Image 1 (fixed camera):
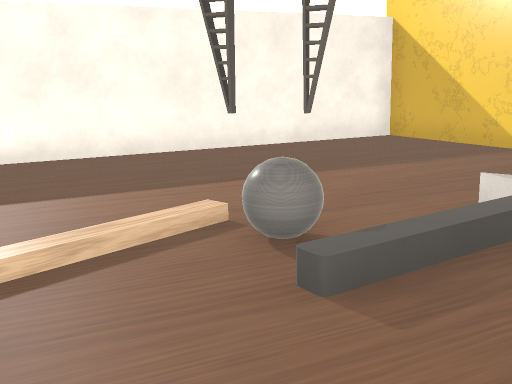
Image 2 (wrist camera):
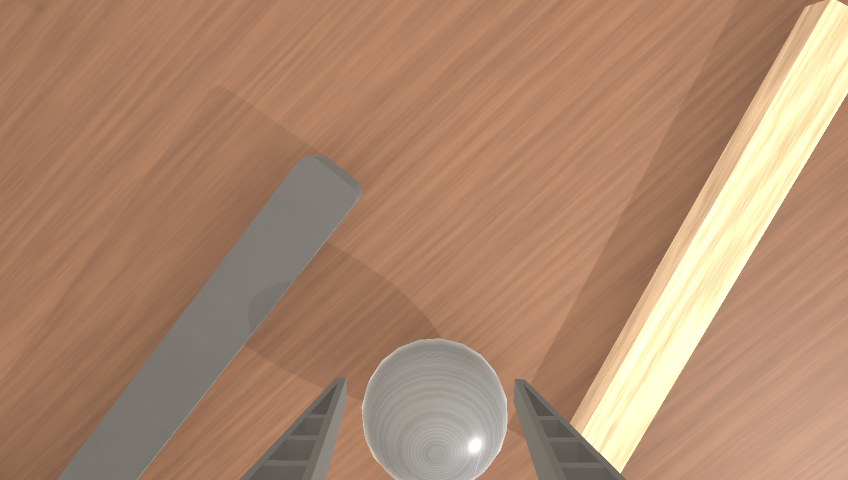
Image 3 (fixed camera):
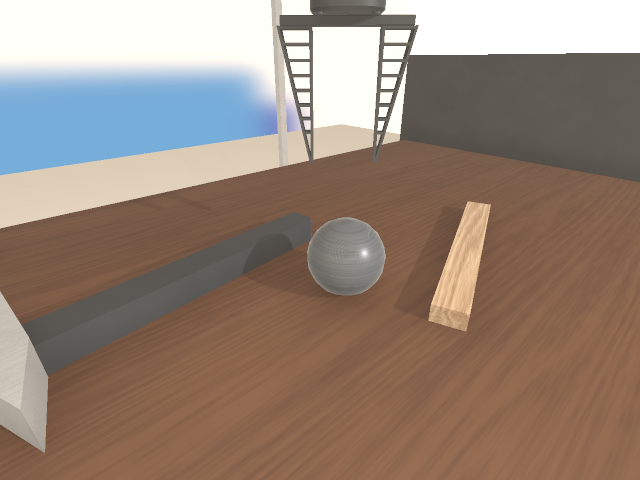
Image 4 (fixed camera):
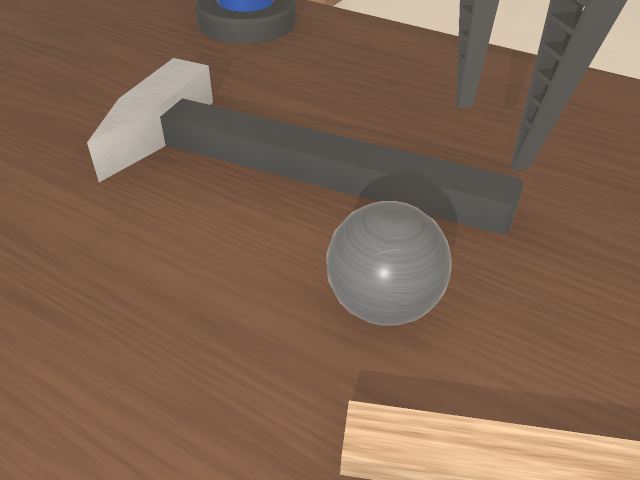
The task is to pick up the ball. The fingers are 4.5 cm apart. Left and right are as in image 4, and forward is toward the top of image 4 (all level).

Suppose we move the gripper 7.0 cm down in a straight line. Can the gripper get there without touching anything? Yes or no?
Yes
